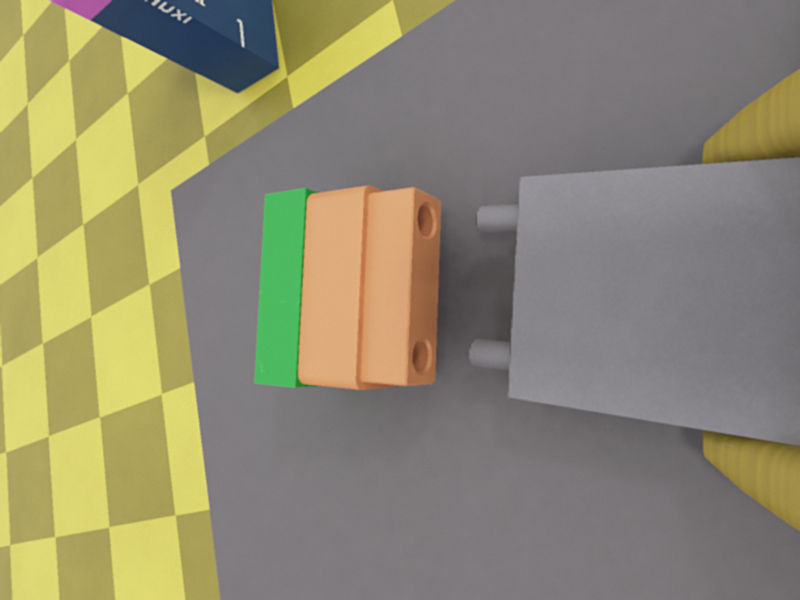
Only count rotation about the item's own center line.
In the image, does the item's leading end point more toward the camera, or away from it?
Away
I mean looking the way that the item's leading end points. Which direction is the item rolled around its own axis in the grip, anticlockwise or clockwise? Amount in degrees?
0°
